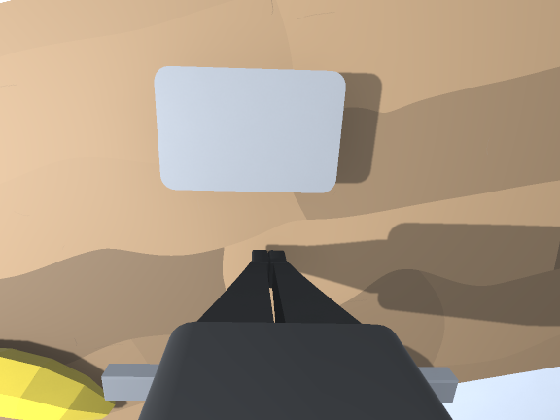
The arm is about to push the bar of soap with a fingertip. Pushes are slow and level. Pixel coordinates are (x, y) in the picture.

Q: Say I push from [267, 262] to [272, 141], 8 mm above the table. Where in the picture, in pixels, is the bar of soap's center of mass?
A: [249, 132]

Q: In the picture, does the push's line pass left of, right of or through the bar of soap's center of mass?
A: Right of it

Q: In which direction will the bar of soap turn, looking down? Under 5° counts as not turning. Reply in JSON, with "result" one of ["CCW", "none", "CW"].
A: {"result": "CCW"}
